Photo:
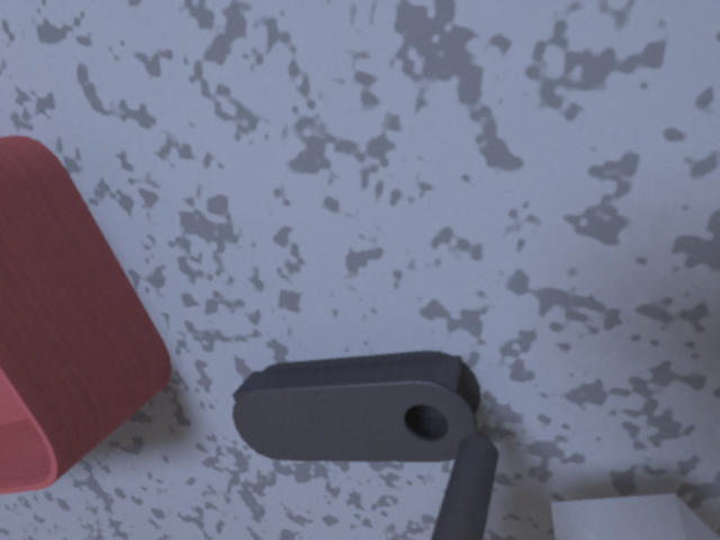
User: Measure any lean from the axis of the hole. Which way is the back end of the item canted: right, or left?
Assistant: It's canted left.

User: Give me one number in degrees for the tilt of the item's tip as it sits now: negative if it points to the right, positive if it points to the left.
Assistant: -4°

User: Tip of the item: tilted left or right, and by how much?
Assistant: Right by 4°

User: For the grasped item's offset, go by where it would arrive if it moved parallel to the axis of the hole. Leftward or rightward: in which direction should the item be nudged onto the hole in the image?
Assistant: Leftward

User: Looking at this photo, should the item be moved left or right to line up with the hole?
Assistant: It should be moved left.

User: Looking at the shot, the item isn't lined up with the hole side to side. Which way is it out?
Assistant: Right

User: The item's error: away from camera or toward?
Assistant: Toward the camera.

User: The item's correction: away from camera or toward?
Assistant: Away from the camera.
